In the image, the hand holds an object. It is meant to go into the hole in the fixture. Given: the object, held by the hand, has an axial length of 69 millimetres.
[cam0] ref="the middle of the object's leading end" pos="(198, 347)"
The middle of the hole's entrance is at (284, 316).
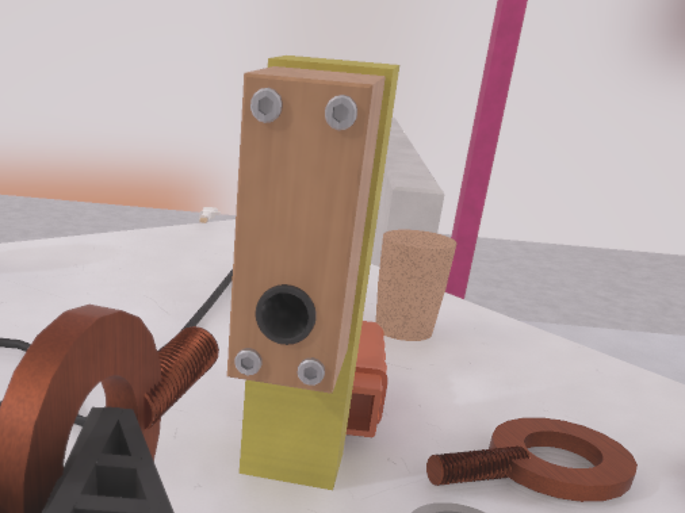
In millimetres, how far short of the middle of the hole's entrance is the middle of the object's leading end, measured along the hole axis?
21 mm
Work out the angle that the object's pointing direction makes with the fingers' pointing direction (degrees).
16°
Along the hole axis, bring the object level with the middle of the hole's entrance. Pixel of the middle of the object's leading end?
(224, 315)
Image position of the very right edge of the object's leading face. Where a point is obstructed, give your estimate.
(219, 350)
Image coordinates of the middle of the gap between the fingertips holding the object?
(70, 423)
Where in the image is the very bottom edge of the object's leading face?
(198, 368)
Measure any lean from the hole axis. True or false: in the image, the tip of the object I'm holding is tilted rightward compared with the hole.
True
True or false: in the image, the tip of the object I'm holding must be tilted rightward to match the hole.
False
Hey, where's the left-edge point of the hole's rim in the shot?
(261, 314)
